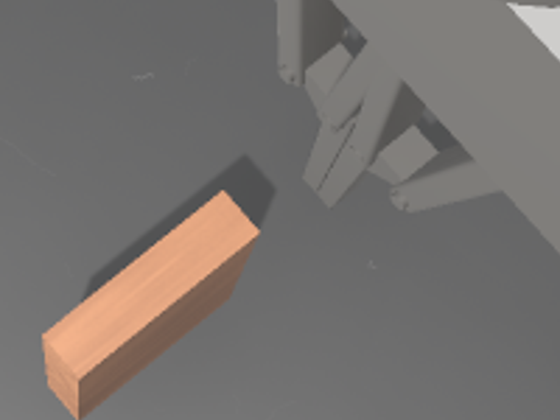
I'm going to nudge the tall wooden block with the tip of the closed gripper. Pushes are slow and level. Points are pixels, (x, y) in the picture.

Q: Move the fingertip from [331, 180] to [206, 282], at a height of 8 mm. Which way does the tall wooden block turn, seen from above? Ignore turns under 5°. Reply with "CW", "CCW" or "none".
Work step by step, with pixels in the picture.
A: In the picture, it goes mostly left.
The center of mass is at [144, 315]. Projected to the push's height, it's at [140, 336].
The push's line passes through the center of mass.
Pushing left, through the center of mass, slides it with almost no turn.
Answer: none
